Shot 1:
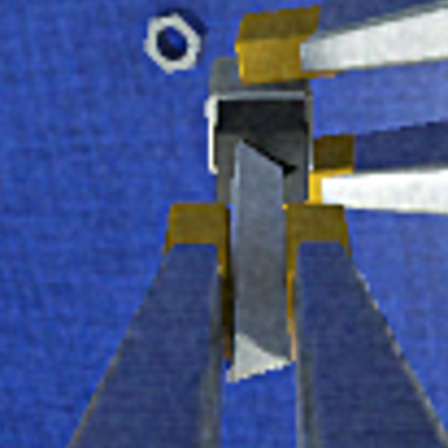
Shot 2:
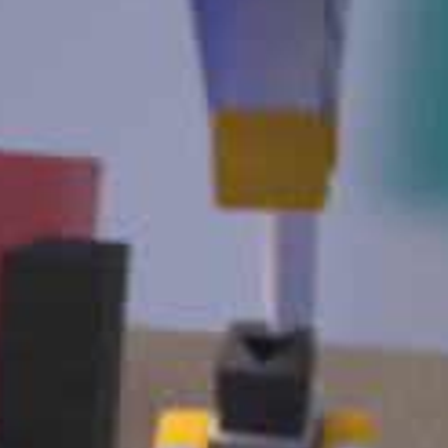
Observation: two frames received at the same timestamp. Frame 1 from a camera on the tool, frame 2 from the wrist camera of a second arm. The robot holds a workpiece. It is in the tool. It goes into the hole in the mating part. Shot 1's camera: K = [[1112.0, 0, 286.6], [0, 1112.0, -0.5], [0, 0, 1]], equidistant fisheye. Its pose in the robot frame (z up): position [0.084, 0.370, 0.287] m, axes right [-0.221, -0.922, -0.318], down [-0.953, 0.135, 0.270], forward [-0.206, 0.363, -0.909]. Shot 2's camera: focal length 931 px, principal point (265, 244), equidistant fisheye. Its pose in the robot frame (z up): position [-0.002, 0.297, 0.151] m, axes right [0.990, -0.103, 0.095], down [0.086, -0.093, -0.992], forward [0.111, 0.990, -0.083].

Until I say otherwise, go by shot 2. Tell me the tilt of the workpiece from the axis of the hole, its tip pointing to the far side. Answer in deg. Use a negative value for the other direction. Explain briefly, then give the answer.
If it were straight, the workpiece would be seen about 61° from end-on
It's seen about 61° from end-on
Its back end leans 61 - 61 = 0°
So: 0
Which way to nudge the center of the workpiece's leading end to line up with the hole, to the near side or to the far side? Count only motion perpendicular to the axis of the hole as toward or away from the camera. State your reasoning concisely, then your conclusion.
Shot 2: tip at (284, 323), hole at (266, 344)
Shot 1: tip at (251, 163), hole at (261, 169)
Let g be the gap along the axis, d the offset away from shot 2's camera, and s the offset to the right in shot 2
s ≈ 3.2 mm
In shot 2 it looks 3.5 mm out along the axis: 0.86 g + 0.51 d - 0.01 s = 3.5
In shot 1 it looks -1.8 mm across the axis (right is positive): -0.99 d - 0.14 s = -1.8
Solving: g = 3.3 mm, d = 1.4 mm
So: near side
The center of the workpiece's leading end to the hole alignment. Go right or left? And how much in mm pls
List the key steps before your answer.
Tip at (284, 323), hole at (266, 344)
Gap along the axis ≈ 3.3 mm
Pushed straight in, it lands at (284, 340)
Its miss has a component of 18.8 px right
Scale that way ≈ 5.96 px/mm
Offset = 18.8 / 5.96 = 3.2 mm
So: 3.2 mm left
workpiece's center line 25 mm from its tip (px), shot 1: (251, 241)
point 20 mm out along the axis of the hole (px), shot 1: (262, 228)
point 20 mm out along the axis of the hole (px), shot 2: (264, 235)
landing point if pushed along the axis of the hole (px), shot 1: (251, 154)
